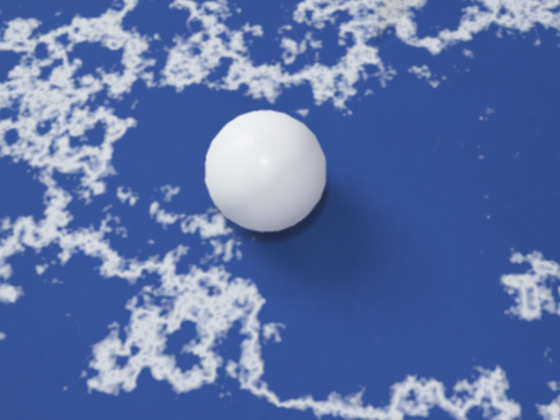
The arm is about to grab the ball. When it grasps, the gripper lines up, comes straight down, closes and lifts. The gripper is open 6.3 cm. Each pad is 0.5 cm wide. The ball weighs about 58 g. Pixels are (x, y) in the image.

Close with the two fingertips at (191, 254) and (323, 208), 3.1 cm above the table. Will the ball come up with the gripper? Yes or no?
No
